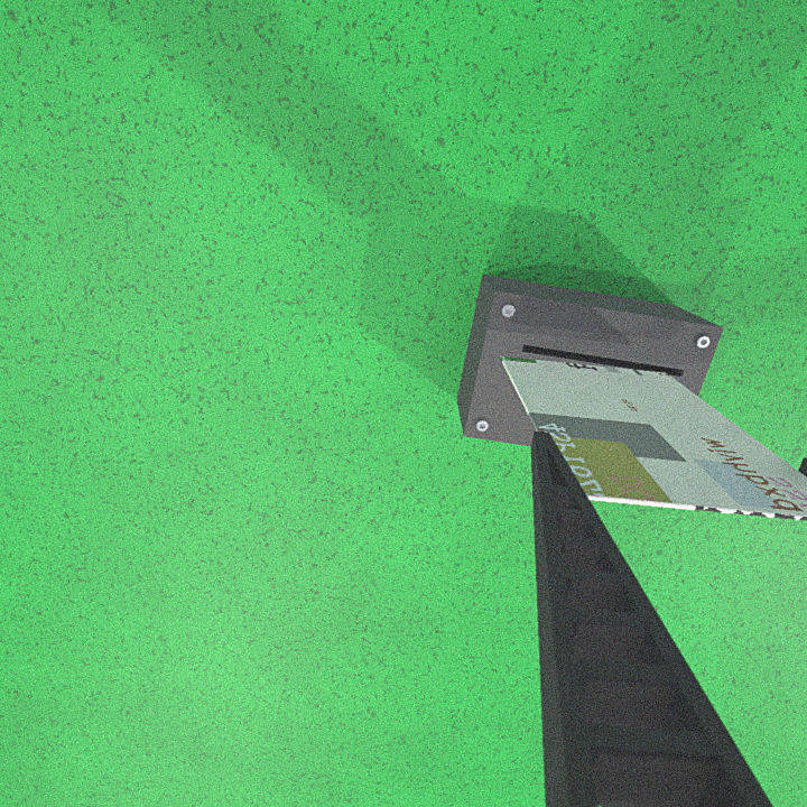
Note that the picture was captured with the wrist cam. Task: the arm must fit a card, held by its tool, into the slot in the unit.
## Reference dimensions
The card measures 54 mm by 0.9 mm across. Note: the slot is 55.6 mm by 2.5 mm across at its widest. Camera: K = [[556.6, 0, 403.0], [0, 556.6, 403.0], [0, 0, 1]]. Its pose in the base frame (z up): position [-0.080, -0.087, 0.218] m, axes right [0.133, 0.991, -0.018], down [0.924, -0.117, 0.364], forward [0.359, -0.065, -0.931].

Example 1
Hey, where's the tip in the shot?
[583, 365]
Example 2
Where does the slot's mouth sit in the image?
[603, 360]
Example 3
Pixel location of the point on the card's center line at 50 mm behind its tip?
[642, 428]
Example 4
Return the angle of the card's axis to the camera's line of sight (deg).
24°
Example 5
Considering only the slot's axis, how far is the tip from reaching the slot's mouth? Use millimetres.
9 mm
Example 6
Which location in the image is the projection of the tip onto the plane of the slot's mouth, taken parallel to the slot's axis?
[576, 358]
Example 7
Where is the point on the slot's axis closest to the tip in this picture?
[611, 368]
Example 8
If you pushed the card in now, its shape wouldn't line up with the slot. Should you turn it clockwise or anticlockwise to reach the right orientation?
Turn it clockwise.
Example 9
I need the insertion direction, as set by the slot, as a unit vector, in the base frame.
[0.00, 0.00, -1.00]
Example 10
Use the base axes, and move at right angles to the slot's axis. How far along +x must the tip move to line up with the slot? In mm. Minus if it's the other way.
2
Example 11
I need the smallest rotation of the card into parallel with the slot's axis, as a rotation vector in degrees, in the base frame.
[0, 0, 0]
